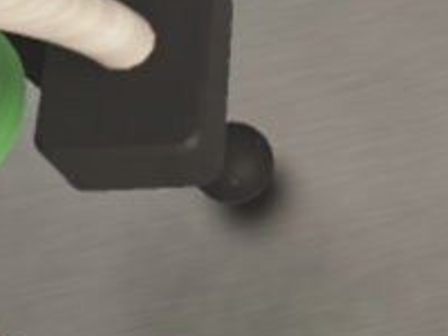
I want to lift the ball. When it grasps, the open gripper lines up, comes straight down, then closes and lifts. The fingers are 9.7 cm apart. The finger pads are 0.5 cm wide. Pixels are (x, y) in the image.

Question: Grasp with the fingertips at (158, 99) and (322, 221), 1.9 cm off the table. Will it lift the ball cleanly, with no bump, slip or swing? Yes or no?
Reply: Yes
